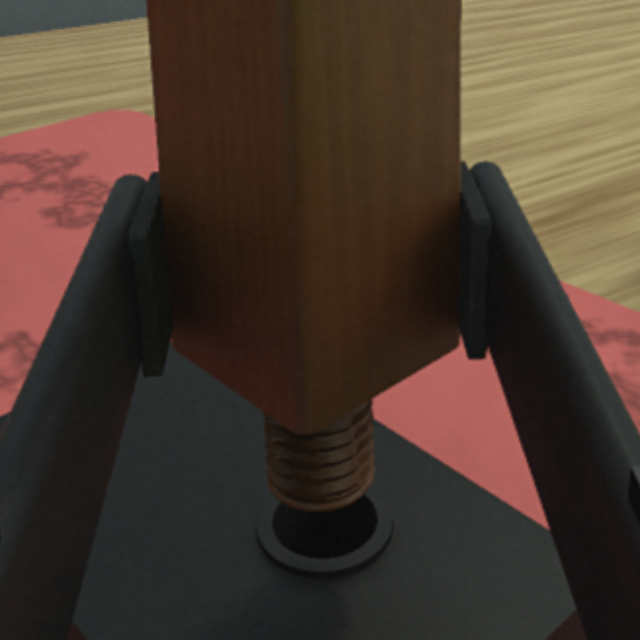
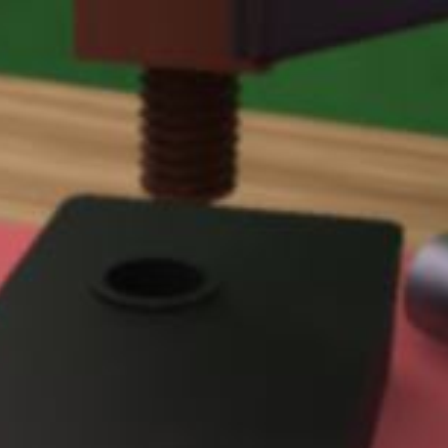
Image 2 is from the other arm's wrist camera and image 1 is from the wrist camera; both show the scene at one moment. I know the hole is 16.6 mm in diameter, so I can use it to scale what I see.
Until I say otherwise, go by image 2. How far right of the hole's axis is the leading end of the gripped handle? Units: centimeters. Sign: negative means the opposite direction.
0.53
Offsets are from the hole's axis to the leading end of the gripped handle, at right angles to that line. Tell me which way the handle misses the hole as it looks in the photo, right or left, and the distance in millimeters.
Right, 5.3 millimeters
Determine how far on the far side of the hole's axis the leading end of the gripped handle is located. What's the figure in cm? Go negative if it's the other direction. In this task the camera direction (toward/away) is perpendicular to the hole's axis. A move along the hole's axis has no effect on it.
0.33
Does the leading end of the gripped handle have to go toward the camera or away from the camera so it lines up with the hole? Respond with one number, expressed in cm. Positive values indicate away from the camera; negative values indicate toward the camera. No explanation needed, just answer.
-0.33
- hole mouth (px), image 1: (325, 519)
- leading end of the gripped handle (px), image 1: (320, 476)
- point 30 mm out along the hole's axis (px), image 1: (321, 356)
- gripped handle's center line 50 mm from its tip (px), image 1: (309, 159)
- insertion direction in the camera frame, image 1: [0.00, 0.93, 0.36]
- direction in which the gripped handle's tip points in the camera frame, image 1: [0.00, 0.94, 0.35]
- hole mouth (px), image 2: (155, 277)
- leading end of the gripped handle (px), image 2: (188, 187)
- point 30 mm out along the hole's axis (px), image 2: (154, 86)
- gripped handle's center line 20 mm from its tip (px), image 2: (190, 56)
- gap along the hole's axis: 1.35 cm
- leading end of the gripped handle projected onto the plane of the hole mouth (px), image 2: (187, 269)
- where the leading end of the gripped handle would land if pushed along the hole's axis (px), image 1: (322, 548)
